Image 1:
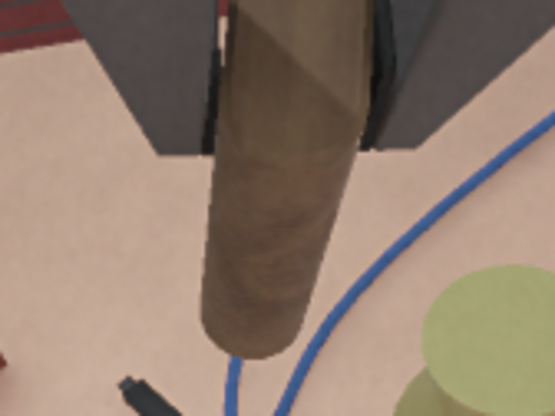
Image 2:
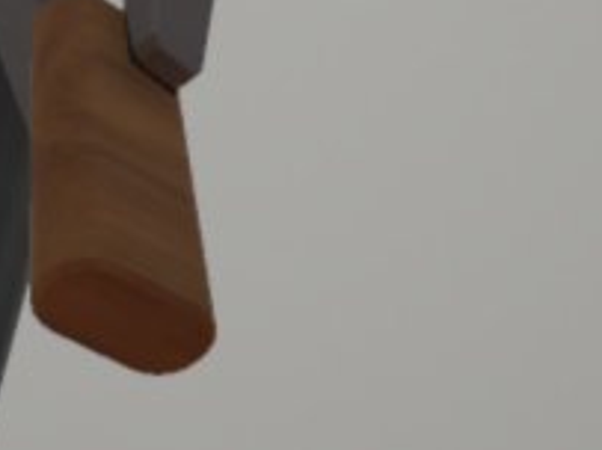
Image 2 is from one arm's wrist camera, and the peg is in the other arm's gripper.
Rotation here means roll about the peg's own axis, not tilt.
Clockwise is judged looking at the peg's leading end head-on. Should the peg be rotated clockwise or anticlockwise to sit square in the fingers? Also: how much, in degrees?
7° clockwise

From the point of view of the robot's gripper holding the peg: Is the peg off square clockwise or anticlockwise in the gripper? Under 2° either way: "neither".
clockwise

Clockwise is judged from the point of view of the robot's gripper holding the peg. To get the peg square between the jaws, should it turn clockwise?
no

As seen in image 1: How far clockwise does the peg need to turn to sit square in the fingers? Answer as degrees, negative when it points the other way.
-7
